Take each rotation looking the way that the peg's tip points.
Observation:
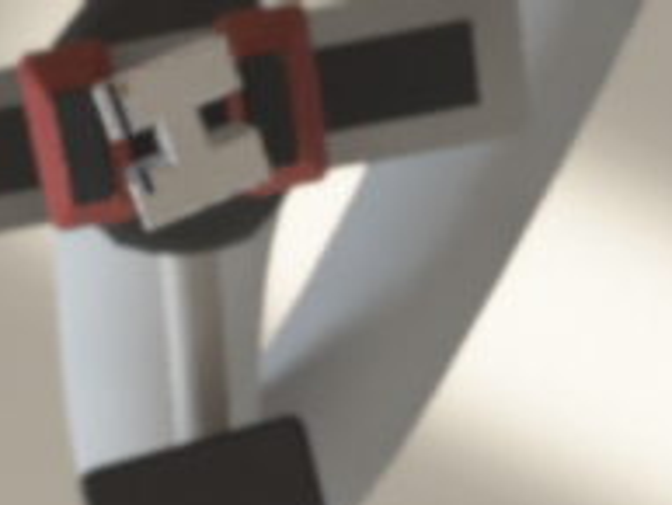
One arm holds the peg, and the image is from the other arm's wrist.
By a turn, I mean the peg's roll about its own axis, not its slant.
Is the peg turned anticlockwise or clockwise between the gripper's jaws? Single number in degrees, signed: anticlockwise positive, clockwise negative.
-11
